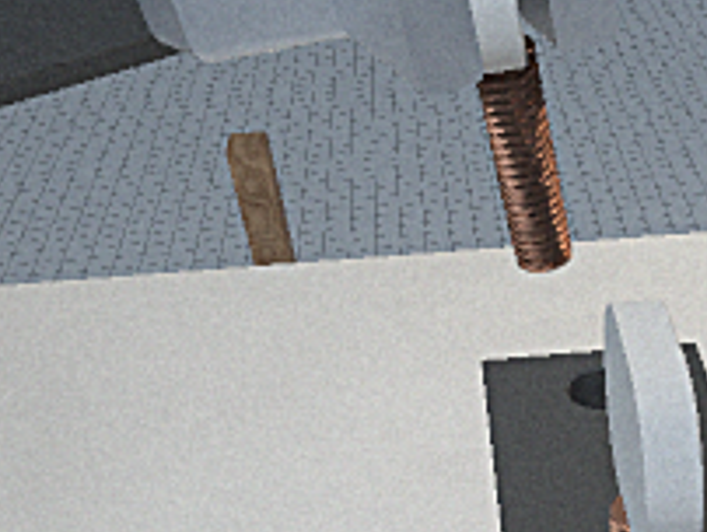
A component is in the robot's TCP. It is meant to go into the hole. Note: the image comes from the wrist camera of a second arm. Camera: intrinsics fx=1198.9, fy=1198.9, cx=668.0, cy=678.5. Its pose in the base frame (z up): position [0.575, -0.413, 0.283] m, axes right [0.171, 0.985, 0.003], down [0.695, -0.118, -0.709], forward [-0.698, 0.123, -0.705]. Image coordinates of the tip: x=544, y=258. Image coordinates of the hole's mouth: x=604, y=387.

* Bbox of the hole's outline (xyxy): [567, 367, 640, 407]
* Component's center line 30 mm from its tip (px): x=495, y=19
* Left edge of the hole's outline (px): x=567, y=388
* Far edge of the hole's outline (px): x=602, y=367
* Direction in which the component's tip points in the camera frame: [0.11, 0.65, 0.75]
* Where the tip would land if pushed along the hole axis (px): x=546, y=281
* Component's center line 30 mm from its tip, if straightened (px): x=527, y=11

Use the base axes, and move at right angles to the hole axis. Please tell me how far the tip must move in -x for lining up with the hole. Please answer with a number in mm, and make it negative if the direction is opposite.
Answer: -27.4

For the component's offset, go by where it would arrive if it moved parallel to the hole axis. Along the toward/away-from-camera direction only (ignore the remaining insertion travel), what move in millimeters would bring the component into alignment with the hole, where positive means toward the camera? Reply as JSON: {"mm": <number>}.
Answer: {"mm": 26.9}

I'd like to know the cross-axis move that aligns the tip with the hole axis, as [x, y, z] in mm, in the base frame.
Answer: [27.4, 4.2, -0.4]

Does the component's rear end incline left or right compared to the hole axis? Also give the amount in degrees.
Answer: Left, 7.0°

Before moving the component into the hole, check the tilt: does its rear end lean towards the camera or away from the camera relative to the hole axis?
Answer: Towards

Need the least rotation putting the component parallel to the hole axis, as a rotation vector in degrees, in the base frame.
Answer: [-7, -3, 0]
